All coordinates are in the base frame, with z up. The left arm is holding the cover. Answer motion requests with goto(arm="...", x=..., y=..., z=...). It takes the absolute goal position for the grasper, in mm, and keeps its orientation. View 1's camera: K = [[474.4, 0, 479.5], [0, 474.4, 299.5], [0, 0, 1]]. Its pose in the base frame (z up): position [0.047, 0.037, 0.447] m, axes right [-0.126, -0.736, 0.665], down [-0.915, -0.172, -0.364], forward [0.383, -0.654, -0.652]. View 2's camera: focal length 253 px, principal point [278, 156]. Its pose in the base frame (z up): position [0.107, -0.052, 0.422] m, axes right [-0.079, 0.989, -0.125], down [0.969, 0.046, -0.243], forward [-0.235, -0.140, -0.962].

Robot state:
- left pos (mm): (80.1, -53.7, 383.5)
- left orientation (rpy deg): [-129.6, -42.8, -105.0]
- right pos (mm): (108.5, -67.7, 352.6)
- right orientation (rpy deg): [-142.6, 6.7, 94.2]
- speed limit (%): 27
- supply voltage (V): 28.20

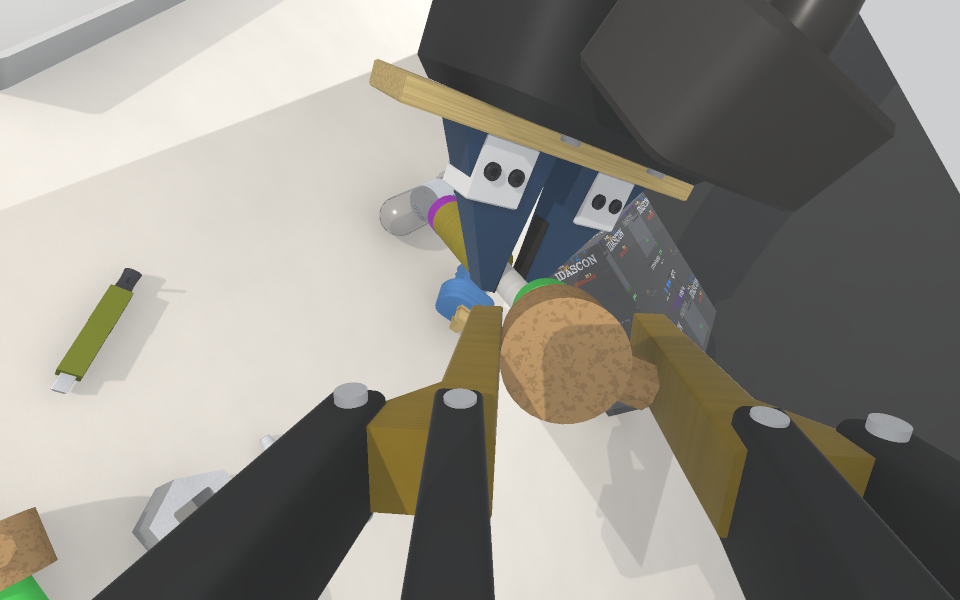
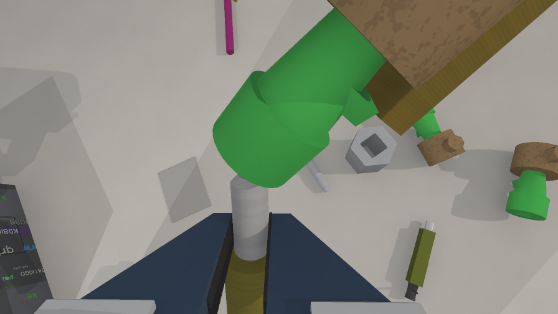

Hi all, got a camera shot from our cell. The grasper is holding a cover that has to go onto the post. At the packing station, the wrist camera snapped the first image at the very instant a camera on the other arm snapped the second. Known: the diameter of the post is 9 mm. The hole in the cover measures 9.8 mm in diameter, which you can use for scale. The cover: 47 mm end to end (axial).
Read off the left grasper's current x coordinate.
80.1 mm
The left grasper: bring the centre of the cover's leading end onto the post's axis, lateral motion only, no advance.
goto(arm="left", x=78.2, y=-55.7, z=380.5)
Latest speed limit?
27%
